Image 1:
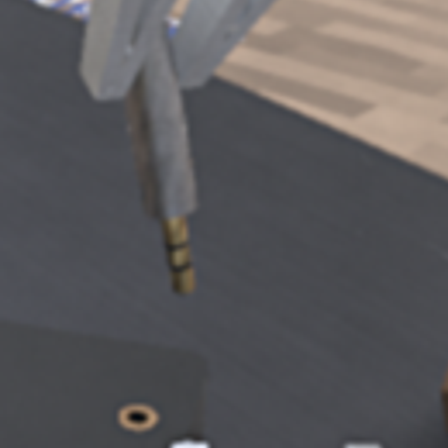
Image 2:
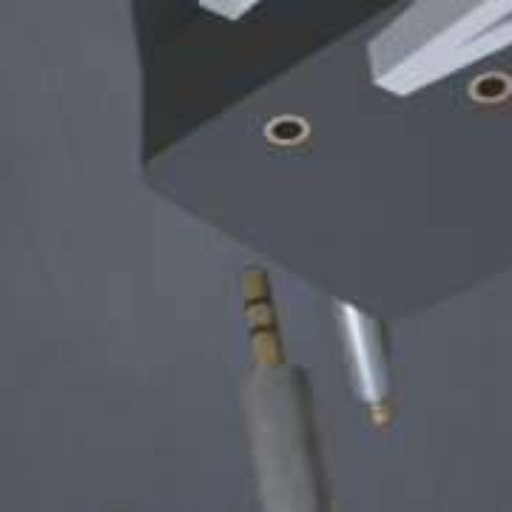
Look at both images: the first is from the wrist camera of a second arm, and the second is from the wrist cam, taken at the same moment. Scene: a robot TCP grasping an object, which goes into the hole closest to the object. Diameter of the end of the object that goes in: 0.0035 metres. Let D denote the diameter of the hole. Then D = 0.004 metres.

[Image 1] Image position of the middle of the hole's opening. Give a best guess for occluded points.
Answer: (138, 417)
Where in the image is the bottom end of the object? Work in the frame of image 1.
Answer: (184, 290)
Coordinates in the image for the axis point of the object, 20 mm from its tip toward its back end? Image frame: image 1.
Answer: (163, 169)
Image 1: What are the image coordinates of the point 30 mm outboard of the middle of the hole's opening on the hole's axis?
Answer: (144, 255)
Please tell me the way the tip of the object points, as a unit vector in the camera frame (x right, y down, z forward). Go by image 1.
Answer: [0.15, 0.86, 0.49]
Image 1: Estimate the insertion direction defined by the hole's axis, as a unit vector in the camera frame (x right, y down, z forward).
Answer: [-0.04, 0.85, 0.53]
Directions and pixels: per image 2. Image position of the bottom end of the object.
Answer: (251, 270)
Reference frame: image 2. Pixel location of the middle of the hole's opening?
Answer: (287, 130)
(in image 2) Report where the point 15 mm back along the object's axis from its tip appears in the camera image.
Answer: (275, 387)
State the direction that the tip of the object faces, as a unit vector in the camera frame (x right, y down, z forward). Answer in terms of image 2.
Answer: [-0.16, -0.91, 0.37]
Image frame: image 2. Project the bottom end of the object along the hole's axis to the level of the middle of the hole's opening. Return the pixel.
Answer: (242, 118)
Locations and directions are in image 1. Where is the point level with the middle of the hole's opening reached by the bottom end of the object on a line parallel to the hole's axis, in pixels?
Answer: (176, 415)
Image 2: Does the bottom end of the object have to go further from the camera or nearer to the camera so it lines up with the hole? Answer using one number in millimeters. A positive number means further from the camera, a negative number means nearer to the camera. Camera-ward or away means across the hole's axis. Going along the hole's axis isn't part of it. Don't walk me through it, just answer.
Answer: 3.0
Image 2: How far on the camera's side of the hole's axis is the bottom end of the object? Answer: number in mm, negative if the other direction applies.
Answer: 3.0
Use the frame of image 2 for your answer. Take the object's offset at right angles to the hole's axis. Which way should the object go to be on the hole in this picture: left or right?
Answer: right
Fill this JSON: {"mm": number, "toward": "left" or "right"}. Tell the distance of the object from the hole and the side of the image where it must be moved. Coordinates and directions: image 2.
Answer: {"mm": 5.6, "toward": "right"}
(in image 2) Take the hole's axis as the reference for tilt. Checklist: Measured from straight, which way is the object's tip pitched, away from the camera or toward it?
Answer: The tip is pitched 9° toward the camera.
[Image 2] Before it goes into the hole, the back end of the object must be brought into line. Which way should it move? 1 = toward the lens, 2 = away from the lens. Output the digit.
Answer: 1
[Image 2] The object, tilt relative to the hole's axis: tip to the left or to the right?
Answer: Left
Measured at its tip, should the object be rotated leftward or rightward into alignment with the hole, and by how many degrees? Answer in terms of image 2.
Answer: Rightward, 7°
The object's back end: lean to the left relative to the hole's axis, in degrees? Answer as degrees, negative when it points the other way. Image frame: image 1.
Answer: 11
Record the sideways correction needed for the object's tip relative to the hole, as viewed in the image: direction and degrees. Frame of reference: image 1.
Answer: Left, 11°
